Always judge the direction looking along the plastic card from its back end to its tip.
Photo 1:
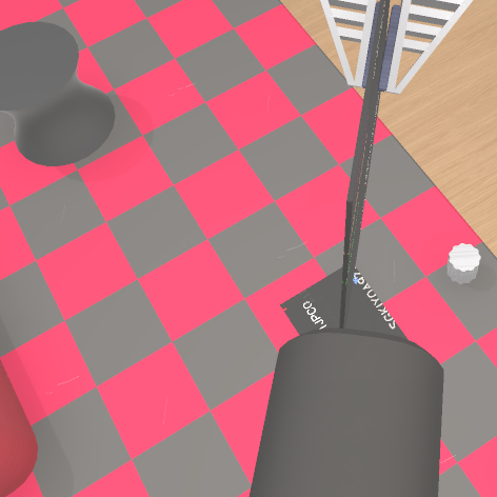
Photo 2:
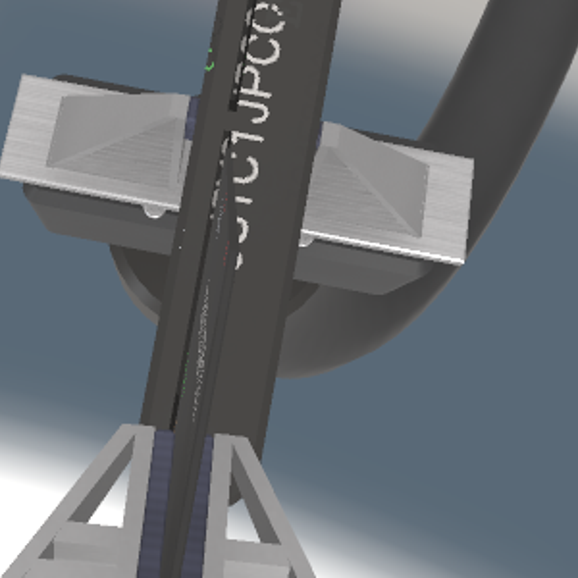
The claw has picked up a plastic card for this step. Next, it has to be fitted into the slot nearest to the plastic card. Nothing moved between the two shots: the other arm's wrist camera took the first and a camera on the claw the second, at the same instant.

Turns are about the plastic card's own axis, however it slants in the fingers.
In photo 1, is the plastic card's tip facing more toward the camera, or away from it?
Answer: toward
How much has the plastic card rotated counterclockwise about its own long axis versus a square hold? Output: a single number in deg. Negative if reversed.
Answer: -4.4
